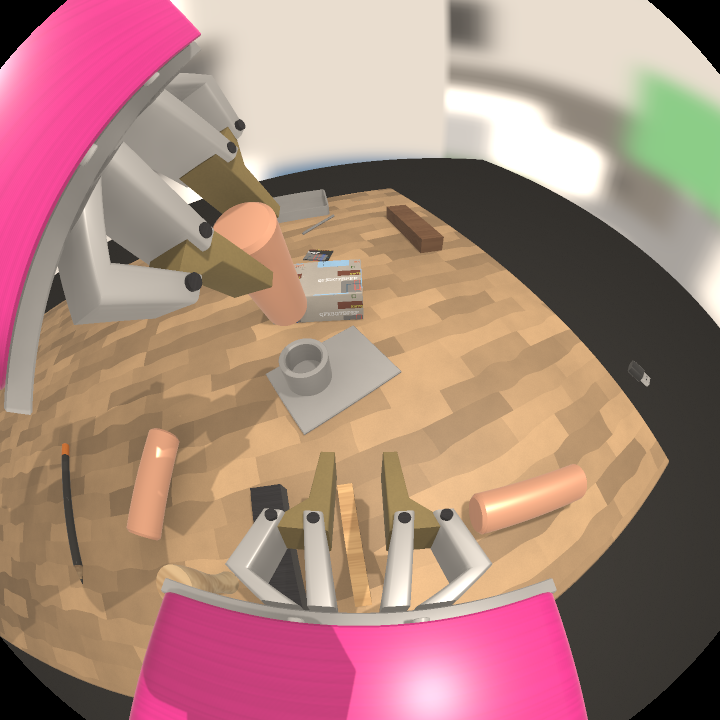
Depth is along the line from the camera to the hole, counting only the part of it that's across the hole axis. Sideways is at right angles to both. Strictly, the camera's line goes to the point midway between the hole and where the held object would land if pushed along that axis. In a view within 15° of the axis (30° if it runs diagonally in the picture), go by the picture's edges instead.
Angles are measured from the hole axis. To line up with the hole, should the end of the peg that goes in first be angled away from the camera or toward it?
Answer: toward
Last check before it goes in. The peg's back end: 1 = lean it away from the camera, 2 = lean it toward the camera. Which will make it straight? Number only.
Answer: 1
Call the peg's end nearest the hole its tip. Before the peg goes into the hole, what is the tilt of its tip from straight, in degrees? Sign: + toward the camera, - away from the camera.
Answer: -27°
